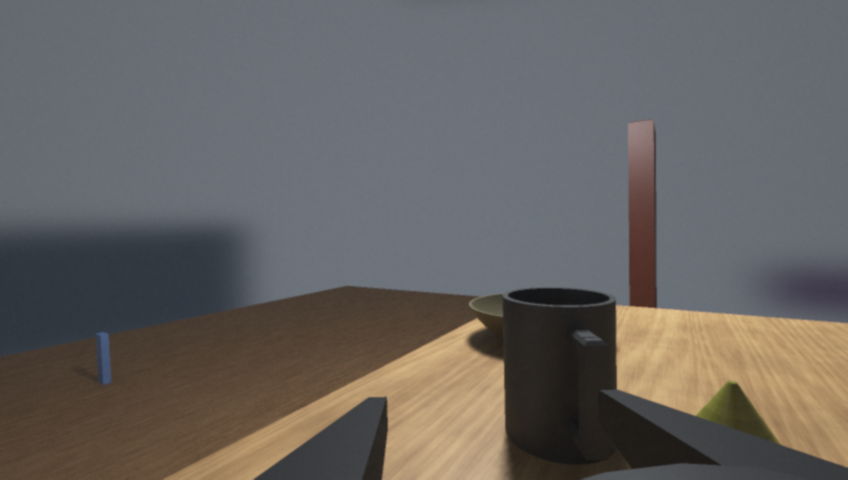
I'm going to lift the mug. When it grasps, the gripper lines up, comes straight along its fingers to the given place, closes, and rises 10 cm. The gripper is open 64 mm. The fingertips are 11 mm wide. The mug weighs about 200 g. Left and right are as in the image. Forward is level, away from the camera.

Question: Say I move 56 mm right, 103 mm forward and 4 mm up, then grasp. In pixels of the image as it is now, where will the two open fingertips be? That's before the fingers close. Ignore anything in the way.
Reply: [503, 316] and [615, 313]

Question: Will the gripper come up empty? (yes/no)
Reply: yes

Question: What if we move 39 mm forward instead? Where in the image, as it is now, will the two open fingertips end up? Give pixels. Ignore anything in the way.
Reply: [397, 365] and [555, 360]

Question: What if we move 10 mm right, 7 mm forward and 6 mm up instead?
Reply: [420, 383] and [619, 377]

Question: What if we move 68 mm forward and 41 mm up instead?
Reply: [398, 257] and [533, 254]
